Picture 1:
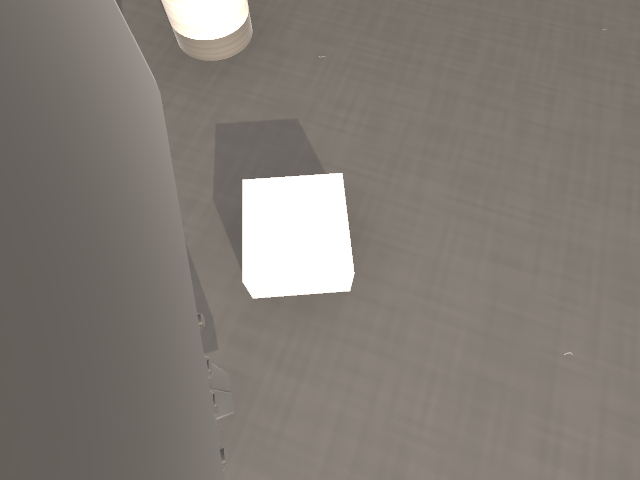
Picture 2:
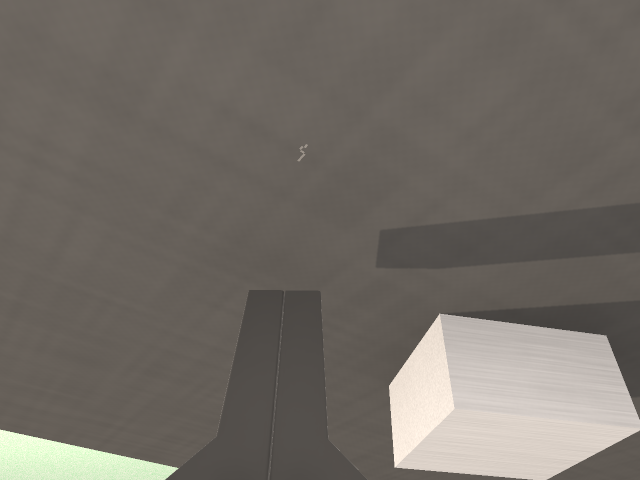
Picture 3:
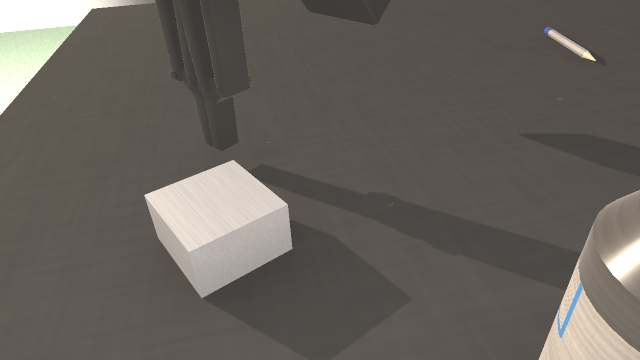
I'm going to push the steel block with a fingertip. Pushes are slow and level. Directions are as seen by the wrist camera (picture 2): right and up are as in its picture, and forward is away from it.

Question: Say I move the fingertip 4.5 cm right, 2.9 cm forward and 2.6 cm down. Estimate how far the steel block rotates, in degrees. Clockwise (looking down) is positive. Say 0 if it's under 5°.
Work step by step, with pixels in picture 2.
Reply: The push goes from [286, 308] to [454, 388].
In picture 2, it goes mostly right.
The center of mass is at [496, 404].
The push's line passes through the center of mass.
Pushing right, through the center of mass, slides it with almost no turn.
Answer: 0

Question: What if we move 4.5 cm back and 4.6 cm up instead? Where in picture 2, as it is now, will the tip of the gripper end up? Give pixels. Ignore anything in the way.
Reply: [263, 2]

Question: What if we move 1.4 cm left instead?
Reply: [220, 308]
